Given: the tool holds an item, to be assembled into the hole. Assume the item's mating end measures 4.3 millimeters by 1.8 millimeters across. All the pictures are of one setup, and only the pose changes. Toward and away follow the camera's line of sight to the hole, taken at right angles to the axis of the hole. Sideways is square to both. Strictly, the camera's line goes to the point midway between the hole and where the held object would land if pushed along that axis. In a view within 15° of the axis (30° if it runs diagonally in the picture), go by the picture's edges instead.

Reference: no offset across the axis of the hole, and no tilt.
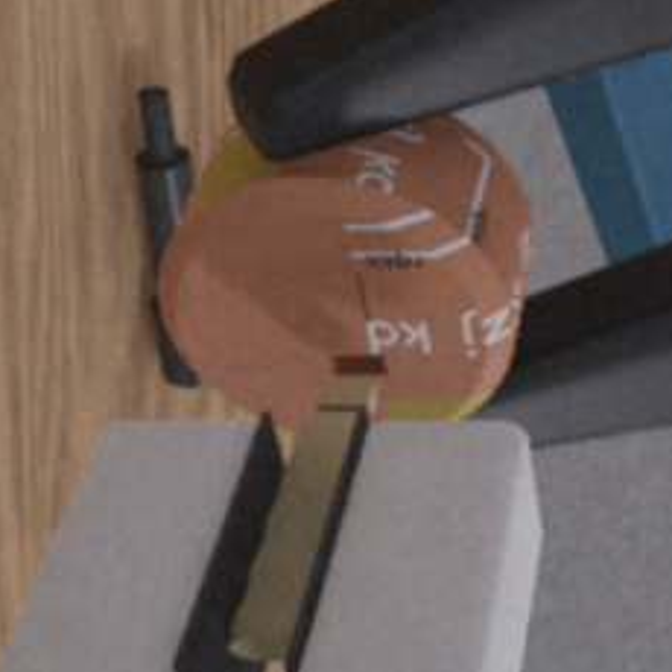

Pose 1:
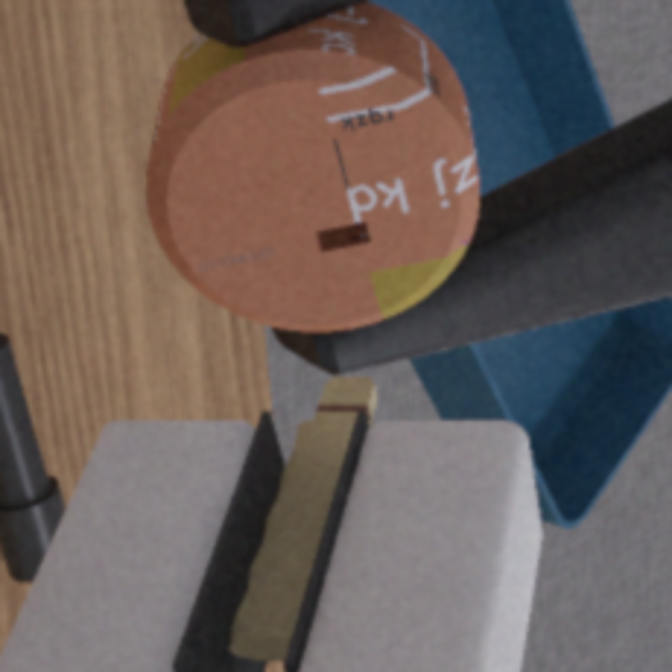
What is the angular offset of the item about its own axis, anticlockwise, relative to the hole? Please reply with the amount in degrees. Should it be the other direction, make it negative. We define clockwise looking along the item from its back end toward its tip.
-4
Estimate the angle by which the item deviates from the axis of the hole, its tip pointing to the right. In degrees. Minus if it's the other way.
12
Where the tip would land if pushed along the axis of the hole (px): (351, 261)
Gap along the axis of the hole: 20.5 mm

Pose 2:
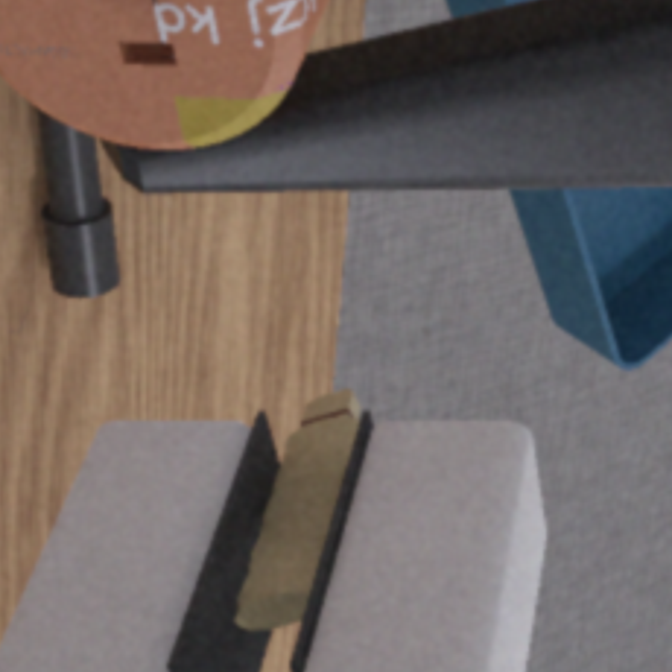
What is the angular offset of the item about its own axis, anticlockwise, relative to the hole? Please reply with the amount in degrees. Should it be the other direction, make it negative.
17
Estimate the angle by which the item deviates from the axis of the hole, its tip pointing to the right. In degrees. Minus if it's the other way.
0
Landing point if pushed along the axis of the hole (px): (383, 252)
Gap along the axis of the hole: 21.4 mm

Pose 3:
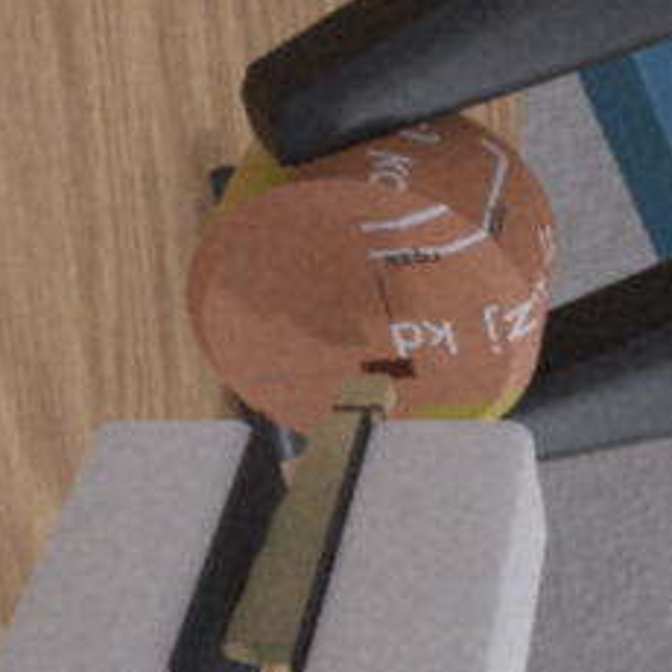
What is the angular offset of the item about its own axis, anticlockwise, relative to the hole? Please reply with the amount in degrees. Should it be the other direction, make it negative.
-1
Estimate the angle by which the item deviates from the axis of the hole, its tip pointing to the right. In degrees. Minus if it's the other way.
3
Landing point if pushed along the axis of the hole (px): (378, 362)
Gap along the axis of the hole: 2.3 mm
